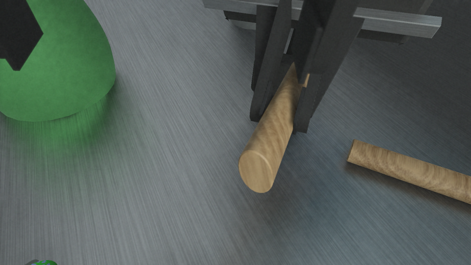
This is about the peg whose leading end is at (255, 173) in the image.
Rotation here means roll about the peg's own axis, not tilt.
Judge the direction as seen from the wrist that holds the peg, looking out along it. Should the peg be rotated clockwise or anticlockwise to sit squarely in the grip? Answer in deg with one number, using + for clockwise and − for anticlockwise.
-16.7

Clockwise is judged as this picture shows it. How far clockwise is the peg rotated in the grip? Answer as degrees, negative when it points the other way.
-16.7
